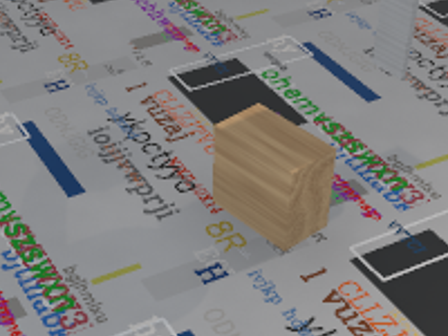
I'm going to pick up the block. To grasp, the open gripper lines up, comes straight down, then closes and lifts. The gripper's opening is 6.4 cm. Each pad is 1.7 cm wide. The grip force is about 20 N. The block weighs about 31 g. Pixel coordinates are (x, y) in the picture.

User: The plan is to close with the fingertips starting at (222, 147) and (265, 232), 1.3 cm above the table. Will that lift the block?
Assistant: No.
